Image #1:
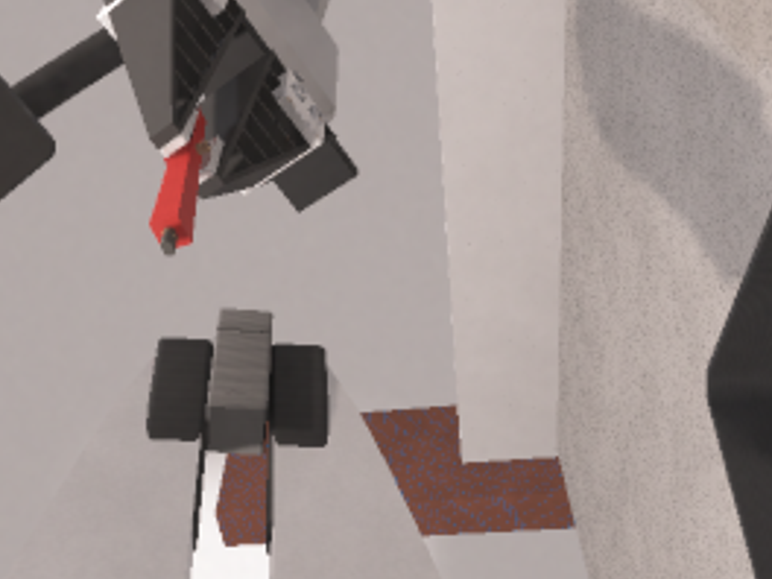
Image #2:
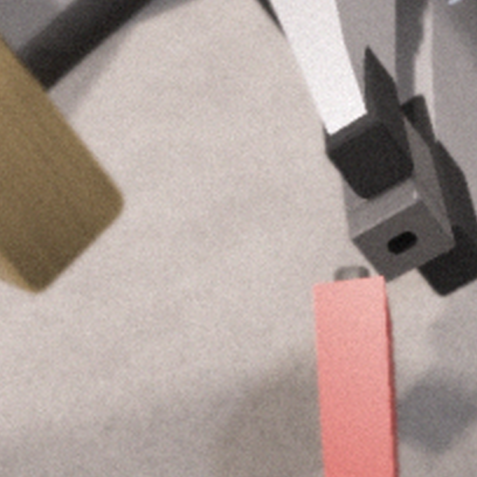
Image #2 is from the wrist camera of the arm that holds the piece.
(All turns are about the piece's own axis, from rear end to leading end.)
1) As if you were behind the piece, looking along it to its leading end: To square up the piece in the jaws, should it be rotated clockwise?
Yes

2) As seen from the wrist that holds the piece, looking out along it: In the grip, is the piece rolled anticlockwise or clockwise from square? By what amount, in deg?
Anticlockwise, 17°
